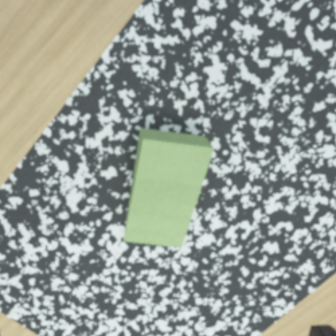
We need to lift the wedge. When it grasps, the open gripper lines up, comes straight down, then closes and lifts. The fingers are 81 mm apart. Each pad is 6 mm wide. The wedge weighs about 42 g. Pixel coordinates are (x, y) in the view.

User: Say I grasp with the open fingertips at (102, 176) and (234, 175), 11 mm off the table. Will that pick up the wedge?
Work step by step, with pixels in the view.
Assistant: Way in: clear.
The fingers overlap it by 11 mm from their tips.
Width at the pads: 40 mm
Once gripped, the pads press on it about 10° from head-on.
Weight: about 42 g
Center of mass: (166, 180), 4 mm horizontally from the middle of where it's gripped
The pads can hold that.
Answer: Yes
